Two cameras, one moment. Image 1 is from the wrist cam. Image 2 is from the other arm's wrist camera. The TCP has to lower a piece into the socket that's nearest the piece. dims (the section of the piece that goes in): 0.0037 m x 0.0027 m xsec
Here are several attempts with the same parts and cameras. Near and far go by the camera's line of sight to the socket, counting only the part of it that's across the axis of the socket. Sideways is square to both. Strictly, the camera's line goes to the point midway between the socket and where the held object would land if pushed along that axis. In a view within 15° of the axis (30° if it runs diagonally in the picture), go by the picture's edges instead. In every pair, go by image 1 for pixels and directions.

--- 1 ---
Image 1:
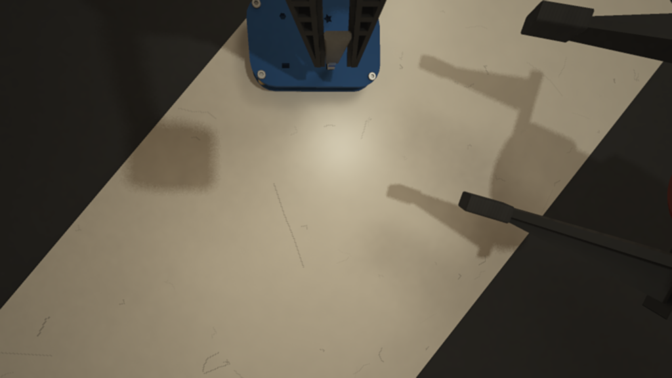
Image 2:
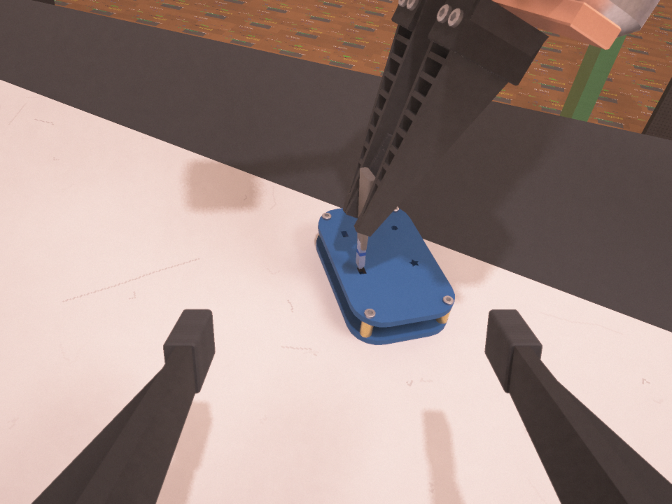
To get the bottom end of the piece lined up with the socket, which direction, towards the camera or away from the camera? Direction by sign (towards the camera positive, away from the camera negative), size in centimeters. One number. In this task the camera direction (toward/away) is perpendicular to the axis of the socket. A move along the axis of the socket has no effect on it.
-0.09
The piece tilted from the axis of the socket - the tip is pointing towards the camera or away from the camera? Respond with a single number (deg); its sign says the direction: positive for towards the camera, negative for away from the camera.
-5
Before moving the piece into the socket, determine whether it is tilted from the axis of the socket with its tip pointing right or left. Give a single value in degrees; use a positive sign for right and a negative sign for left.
5
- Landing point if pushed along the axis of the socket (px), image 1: (329, 68)

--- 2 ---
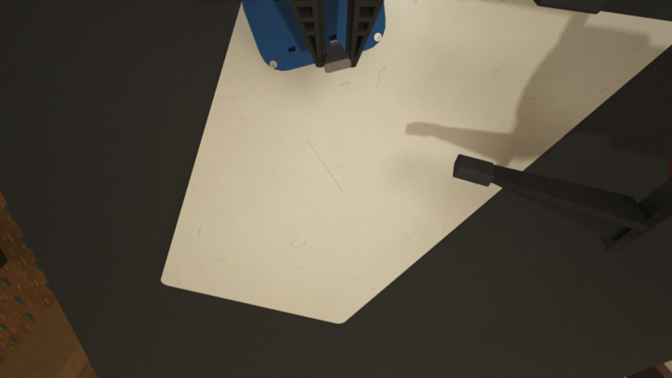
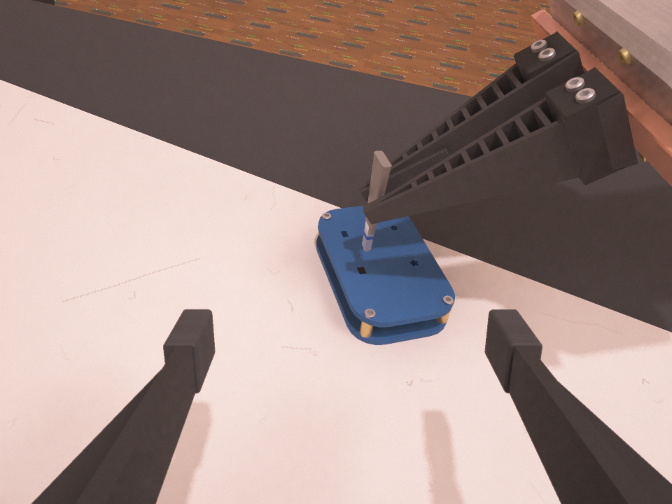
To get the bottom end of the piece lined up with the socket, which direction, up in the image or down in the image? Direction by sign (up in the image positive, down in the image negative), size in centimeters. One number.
-0.01
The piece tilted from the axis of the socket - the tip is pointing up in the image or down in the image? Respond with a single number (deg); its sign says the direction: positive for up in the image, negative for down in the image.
0
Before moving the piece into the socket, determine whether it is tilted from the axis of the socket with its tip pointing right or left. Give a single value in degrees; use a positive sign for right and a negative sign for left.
0
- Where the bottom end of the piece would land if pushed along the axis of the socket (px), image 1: (333, 37)
